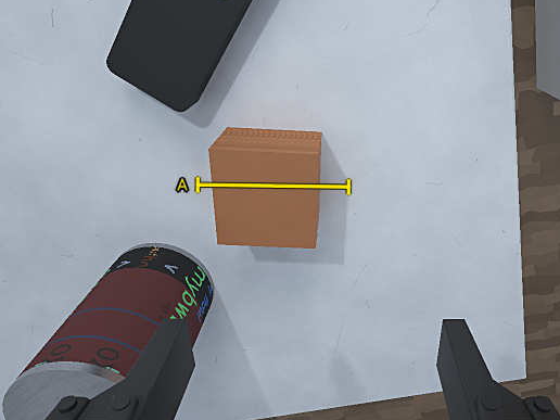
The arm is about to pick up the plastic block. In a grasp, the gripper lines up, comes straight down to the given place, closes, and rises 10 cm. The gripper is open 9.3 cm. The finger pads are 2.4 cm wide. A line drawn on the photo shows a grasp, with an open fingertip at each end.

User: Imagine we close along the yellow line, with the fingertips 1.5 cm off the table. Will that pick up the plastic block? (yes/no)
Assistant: yes
